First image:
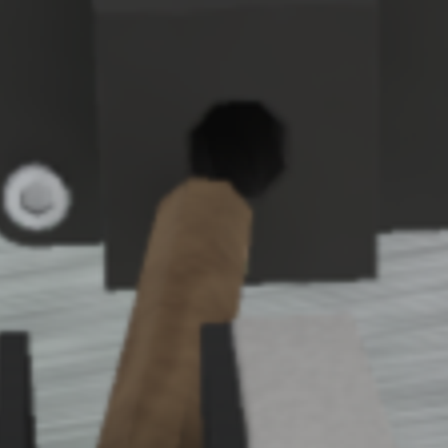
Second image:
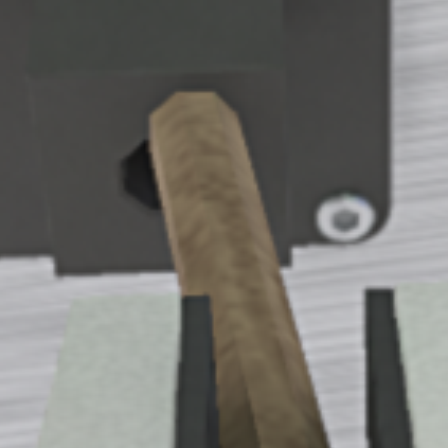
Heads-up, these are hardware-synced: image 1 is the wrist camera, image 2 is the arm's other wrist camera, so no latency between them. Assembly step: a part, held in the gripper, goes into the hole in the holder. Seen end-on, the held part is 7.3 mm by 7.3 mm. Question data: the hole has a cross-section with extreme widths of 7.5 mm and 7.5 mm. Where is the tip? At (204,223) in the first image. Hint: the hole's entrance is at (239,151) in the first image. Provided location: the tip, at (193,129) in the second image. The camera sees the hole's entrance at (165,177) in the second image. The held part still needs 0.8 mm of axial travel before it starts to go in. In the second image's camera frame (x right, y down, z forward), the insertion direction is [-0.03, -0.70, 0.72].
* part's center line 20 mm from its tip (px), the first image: (183,326)
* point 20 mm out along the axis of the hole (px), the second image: (160,324)
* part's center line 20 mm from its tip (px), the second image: (222,248)
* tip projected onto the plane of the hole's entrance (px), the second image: (193,124)
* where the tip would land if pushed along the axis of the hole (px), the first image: (204,221)
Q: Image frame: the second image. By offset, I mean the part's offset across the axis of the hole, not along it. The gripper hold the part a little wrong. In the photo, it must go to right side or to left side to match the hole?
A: Left side
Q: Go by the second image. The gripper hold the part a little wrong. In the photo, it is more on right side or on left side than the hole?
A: Right side
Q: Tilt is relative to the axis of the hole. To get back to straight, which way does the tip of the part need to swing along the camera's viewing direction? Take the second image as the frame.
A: Toward the camera
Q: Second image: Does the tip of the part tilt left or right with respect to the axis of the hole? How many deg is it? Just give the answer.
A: left, 6.7 deg
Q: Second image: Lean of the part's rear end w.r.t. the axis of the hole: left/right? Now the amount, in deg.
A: right, 6.7 deg
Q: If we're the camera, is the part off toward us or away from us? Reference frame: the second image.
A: toward us
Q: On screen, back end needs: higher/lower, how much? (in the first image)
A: Higher, 6.9°
